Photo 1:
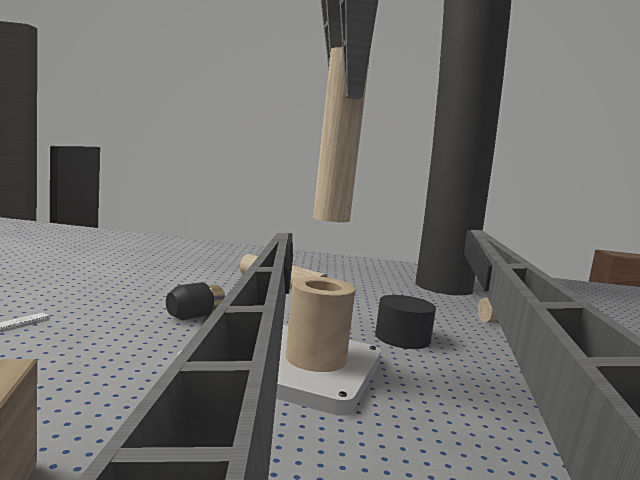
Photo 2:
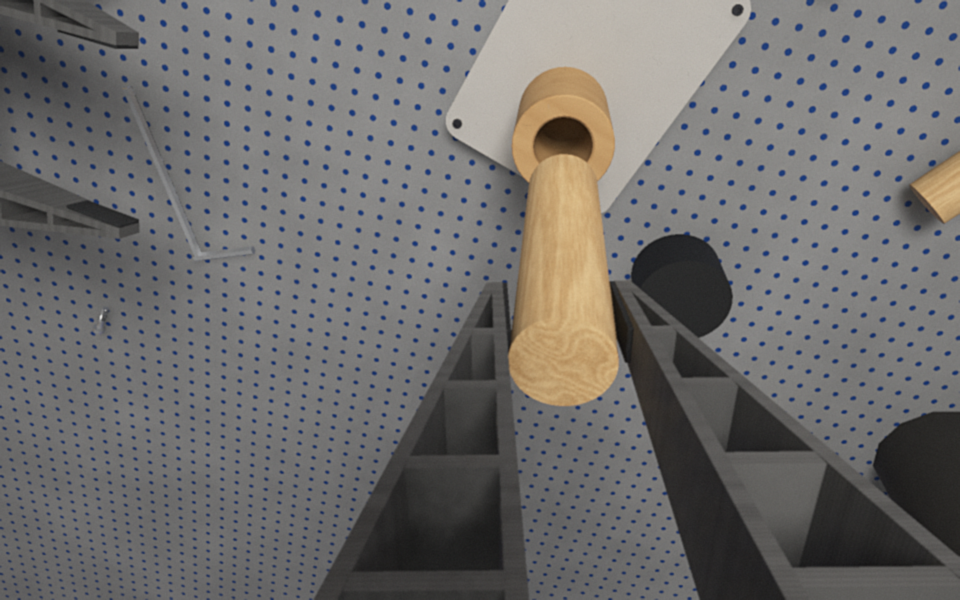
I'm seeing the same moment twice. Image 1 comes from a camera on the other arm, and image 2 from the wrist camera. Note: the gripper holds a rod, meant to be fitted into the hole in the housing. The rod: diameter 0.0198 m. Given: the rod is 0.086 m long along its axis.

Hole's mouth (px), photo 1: (324, 285)
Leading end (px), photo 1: (331, 219)
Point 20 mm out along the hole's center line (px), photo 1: (328, 249)
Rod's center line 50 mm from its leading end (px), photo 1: (342, 123)
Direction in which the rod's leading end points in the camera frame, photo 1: [-0.11, 0.98, 0.18]
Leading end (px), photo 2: (562, 187)
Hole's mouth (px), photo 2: (562, 147)
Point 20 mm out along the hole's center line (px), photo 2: (562, 167)
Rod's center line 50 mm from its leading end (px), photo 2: (562, 269)
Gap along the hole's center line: 36.6 mm
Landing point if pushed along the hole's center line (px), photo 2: (562, 147)
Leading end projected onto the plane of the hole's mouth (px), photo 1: (324, 285)

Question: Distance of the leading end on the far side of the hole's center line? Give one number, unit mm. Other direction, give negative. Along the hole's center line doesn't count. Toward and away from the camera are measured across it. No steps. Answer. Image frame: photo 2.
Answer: 0.0
